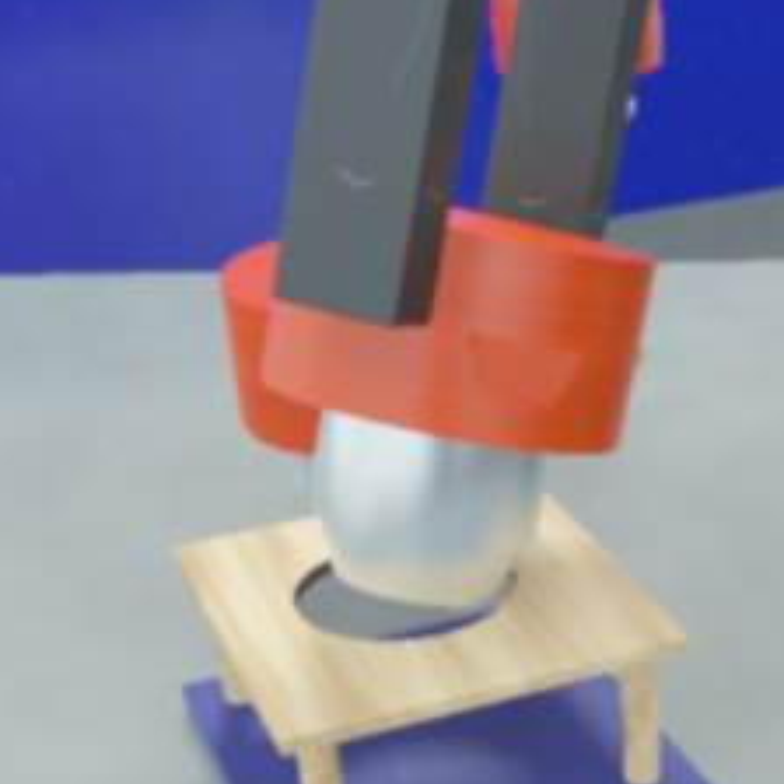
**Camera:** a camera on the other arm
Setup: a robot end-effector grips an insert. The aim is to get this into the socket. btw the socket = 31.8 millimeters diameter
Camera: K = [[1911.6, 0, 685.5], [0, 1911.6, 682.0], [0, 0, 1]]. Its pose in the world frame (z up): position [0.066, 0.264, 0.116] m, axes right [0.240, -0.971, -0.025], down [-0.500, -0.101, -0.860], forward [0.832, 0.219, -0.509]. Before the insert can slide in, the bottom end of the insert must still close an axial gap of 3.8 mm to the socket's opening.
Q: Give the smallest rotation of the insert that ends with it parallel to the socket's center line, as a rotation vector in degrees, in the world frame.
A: [-9, -18, 0]

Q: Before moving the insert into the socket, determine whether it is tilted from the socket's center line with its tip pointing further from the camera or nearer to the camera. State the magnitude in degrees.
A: nearer, 13°

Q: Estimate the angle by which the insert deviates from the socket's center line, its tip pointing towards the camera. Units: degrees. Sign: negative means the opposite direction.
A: +13

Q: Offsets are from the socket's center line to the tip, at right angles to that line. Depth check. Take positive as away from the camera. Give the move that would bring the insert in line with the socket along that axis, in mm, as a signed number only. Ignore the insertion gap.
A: +7

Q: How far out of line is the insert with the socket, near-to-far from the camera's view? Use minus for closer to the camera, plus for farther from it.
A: -7 mm

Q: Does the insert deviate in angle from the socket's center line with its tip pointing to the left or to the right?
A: left

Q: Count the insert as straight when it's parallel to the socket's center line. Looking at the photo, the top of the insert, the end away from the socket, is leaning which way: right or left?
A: right

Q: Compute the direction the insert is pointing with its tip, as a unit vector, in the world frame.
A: [-0.31, 0.16, -0.94]

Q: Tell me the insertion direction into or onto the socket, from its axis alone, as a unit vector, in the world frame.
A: [0.00, 0.00, -1.00]

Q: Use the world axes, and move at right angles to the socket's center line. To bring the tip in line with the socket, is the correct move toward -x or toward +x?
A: +x

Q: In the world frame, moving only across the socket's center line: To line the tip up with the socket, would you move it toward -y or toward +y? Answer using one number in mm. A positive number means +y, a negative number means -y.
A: +4
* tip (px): (412, 583)
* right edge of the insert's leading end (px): (487, 596)
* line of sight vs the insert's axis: 77°
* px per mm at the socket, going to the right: 7.1
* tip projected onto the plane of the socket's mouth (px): (414, 608)
